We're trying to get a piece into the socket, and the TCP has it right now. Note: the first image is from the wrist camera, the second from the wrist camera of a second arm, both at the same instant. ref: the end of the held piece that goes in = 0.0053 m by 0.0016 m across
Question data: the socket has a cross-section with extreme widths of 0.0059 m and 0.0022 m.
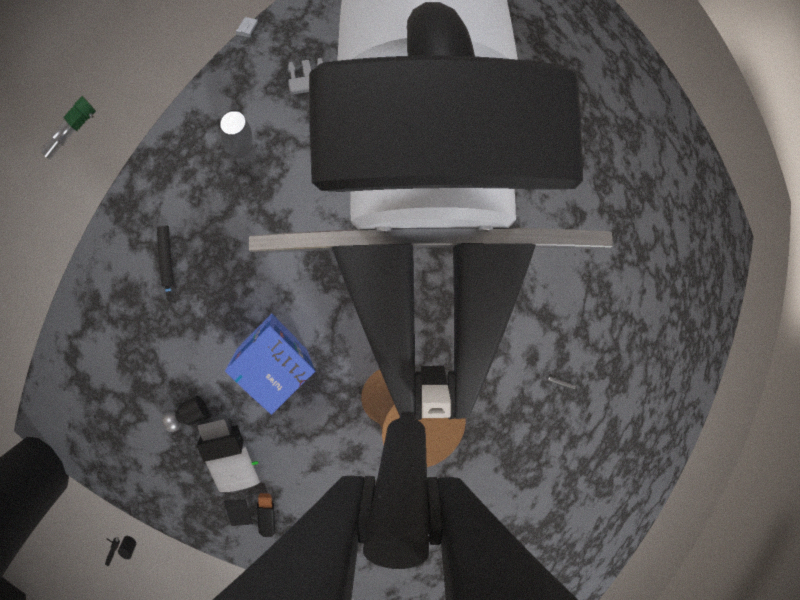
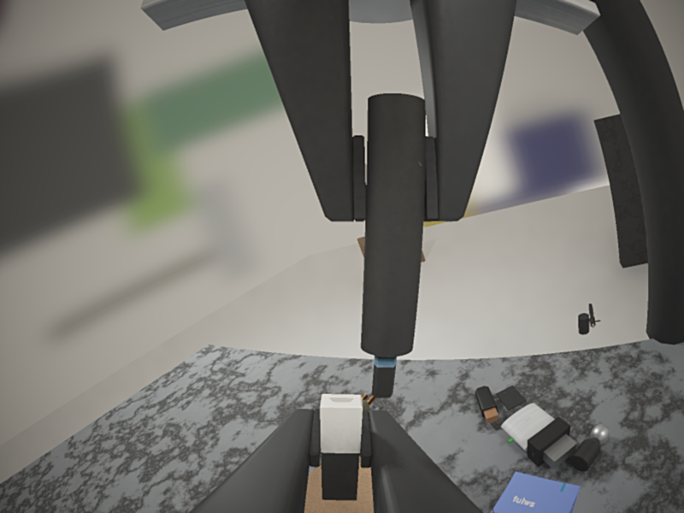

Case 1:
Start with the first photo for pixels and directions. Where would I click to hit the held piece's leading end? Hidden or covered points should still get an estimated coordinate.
[407, 413]
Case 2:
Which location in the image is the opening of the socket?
[436, 410]
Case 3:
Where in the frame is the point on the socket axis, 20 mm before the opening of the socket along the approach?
[439, 443]
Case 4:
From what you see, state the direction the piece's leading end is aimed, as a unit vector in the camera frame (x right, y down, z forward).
[0.05, -0.09, 0.99]
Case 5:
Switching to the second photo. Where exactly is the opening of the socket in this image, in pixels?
[341, 399]
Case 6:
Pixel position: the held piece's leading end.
[382, 396]
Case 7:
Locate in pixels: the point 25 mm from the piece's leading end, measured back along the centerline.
[390, 300]
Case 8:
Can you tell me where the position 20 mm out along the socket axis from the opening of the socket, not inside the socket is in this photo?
[343, 322]
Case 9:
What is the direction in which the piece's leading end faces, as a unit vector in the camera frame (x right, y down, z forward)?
[-0.02, 0.98, 0.19]
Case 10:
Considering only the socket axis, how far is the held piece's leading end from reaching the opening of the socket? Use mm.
1 mm
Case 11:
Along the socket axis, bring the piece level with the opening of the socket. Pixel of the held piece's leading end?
[382, 399]
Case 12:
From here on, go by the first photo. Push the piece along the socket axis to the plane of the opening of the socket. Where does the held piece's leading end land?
[407, 412]
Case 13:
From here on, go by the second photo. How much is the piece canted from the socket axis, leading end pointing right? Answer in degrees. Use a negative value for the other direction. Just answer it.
-1
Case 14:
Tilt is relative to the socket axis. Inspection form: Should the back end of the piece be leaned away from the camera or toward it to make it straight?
The back end should be leaned 6° away from the camera.
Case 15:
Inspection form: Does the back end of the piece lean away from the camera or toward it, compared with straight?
The back end leans 6° toward the camera.
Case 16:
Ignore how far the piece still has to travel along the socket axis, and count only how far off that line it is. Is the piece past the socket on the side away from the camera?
Yes
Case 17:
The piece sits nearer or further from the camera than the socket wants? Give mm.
Further, 1 mm.
